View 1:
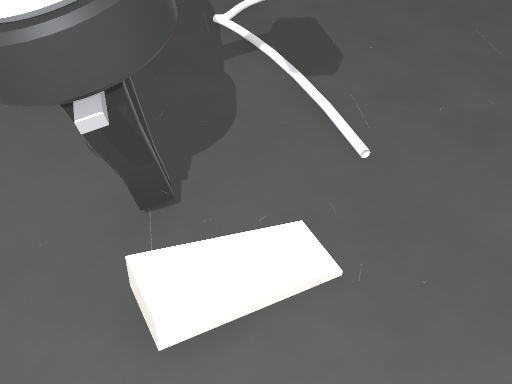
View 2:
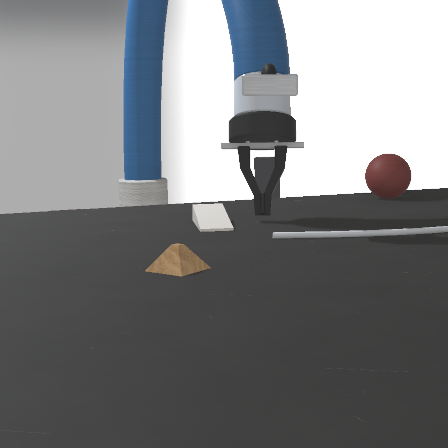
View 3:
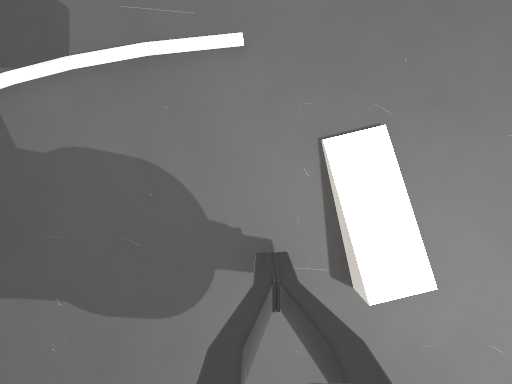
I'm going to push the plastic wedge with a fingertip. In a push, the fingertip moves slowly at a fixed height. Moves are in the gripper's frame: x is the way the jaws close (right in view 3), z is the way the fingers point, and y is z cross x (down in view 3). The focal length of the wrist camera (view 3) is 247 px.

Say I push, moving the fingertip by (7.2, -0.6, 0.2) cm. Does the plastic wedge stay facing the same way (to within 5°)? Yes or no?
No
